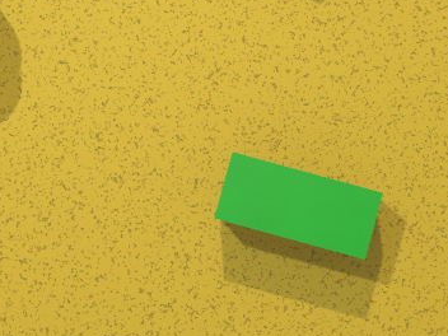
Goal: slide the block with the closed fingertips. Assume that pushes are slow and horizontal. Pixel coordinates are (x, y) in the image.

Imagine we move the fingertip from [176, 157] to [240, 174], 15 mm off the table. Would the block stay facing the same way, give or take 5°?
Yes
